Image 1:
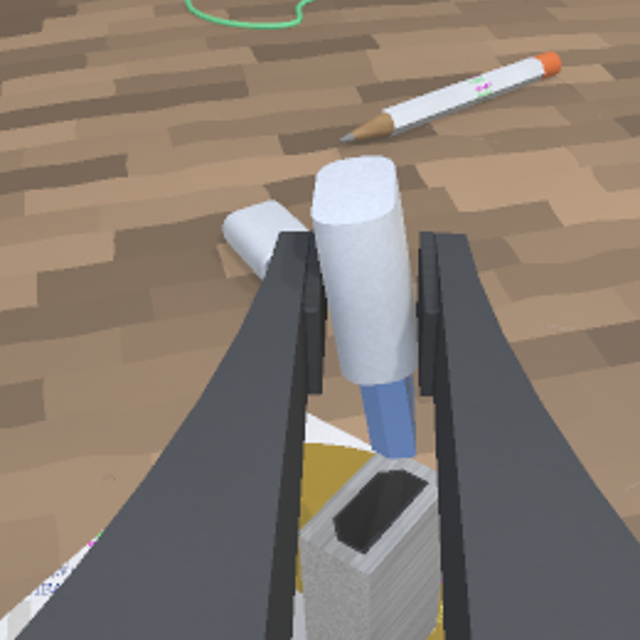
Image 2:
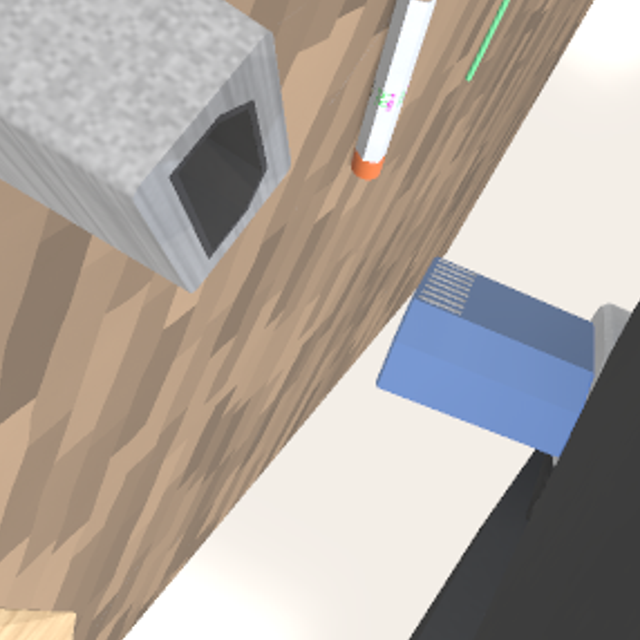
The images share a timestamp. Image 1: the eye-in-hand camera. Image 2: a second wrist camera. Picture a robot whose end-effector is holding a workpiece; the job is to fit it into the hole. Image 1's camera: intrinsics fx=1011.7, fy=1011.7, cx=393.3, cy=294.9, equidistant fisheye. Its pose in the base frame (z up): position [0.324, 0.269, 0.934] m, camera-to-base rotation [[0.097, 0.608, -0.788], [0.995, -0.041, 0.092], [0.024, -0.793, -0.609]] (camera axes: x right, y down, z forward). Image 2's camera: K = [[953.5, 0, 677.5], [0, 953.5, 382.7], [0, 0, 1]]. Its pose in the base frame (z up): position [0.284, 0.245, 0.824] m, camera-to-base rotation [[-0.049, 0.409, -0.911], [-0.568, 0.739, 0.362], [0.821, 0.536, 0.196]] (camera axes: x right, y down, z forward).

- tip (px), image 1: (394, 423)
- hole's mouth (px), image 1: (376, 506)
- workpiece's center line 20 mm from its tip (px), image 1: (376, 321)
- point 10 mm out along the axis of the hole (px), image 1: (377, 467)
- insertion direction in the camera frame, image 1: [-0.02, 0.79, 0.61]
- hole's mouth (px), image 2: (226, 178)
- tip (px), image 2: (409, 310)
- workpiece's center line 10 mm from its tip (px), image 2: (519, 355)
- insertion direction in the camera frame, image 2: [-0.82, -0.54, -0.20]
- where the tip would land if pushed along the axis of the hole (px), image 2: (231, 199)
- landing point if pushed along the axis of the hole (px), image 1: (391, 491)
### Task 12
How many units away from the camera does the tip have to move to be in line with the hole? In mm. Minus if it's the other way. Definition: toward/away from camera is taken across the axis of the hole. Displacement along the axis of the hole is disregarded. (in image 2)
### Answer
-4
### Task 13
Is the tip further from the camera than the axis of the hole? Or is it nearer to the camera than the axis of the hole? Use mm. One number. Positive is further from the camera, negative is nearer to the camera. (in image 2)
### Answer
4
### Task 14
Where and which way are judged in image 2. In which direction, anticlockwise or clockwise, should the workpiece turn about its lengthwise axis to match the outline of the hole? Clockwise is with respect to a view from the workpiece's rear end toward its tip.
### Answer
clockwise
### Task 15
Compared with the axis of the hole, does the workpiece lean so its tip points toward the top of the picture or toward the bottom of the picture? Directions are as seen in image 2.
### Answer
down
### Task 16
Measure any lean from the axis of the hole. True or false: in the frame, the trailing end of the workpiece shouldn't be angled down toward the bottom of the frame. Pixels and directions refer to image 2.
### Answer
False
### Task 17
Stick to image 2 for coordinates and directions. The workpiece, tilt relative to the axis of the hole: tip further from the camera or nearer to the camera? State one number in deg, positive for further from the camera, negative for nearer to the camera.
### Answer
-2.0
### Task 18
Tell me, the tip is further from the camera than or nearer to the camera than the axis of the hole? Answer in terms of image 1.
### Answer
further
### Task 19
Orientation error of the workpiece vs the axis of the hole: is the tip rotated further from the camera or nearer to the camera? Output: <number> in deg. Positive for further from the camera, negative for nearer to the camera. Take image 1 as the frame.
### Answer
-5.4
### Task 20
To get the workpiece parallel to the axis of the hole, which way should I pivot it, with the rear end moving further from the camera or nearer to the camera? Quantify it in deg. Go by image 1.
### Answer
5.4 degrees nearer
